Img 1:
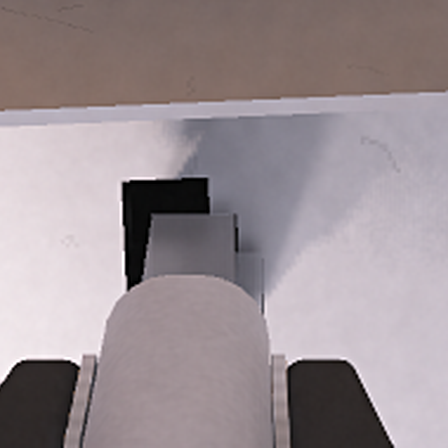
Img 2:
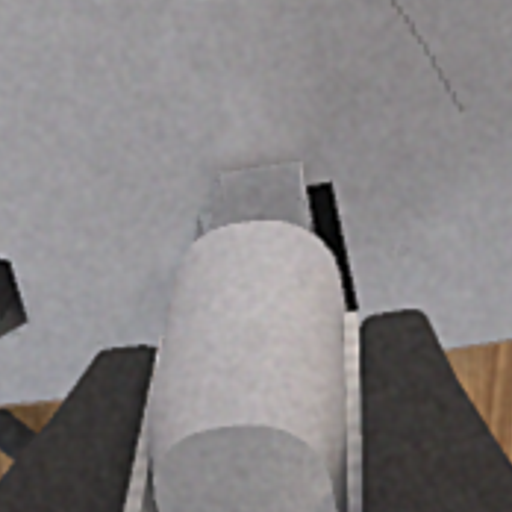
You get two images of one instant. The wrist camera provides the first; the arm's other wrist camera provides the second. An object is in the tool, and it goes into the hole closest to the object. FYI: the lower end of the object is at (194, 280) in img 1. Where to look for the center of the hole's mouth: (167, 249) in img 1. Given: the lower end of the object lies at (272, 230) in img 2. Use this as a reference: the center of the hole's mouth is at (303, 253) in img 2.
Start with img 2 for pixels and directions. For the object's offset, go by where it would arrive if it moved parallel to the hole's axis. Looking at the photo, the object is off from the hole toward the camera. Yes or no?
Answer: Yes

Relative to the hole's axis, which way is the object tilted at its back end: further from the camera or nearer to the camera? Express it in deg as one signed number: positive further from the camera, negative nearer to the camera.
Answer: -1

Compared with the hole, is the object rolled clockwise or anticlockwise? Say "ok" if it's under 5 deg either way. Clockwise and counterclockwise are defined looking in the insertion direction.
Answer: ok

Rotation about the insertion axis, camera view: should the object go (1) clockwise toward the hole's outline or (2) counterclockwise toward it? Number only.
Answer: 2

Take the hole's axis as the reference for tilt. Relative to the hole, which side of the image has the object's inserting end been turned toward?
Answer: Left

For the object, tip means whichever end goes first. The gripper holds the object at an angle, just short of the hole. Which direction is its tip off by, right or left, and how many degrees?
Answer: Left, 2 degrees
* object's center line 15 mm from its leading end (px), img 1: (187, 377)
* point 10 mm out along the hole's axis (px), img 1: (167, 307)
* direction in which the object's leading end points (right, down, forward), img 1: [0.00, -0.19, 0.98]
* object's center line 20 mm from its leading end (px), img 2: (263, 354)
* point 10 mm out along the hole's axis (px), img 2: (296, 312)
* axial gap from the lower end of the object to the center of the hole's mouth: 0 mm
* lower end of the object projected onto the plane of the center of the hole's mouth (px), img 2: (272, 229)
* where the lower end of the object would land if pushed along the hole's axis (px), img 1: (194, 278)
